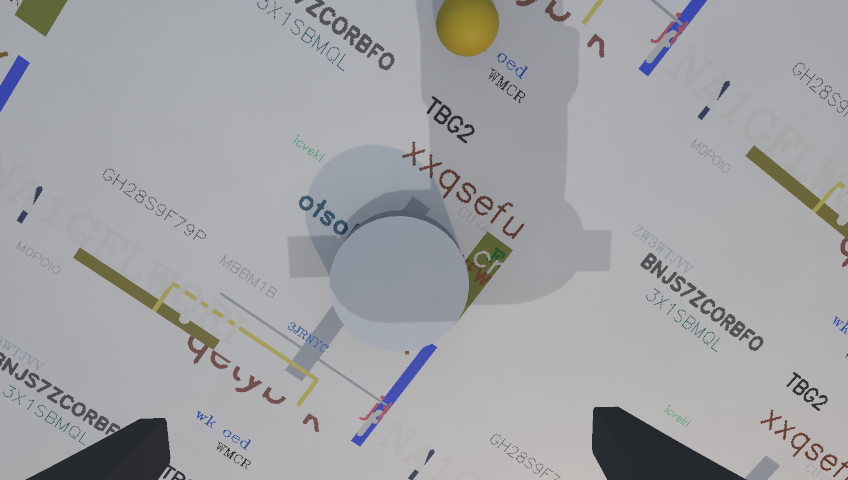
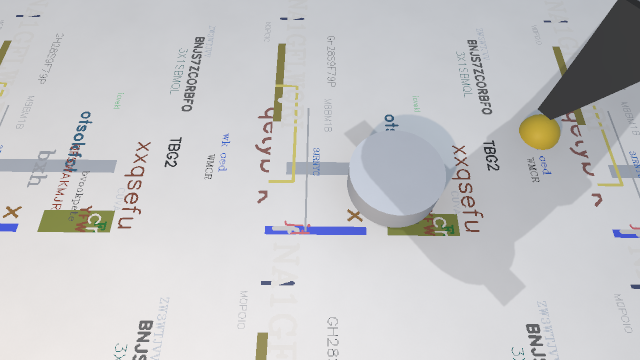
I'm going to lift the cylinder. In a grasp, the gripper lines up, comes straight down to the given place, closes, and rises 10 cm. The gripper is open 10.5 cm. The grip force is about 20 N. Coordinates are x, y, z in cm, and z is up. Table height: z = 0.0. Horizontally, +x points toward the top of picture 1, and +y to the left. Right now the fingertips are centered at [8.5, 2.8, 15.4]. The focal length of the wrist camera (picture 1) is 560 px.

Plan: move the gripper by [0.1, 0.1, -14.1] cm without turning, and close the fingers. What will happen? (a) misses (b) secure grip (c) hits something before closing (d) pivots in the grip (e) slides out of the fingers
b
